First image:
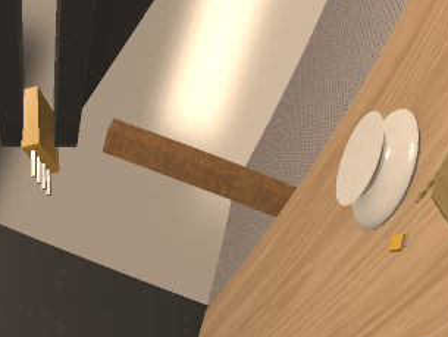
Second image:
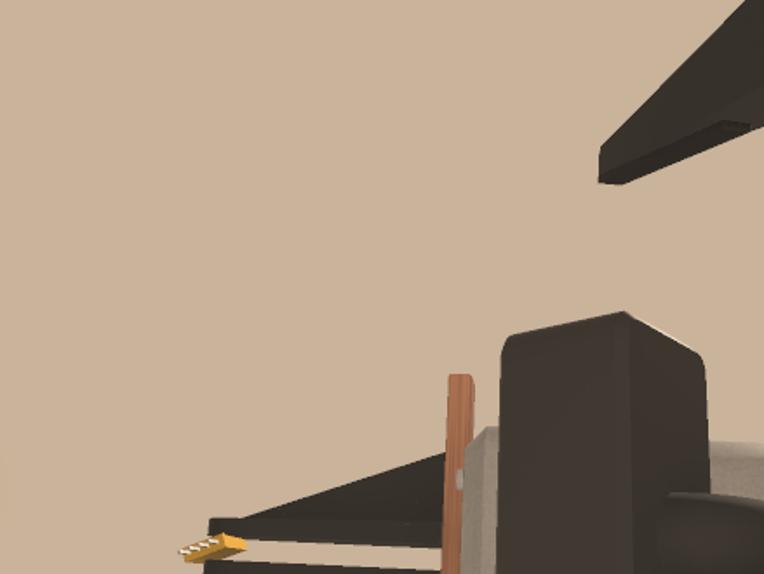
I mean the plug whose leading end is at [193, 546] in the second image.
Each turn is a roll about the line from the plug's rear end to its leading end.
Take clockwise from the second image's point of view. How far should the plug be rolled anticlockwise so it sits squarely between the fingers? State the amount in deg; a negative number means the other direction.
-21.8
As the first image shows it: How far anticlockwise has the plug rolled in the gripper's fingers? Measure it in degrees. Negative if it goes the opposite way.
21.8
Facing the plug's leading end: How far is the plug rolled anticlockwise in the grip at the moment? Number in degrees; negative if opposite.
21.8
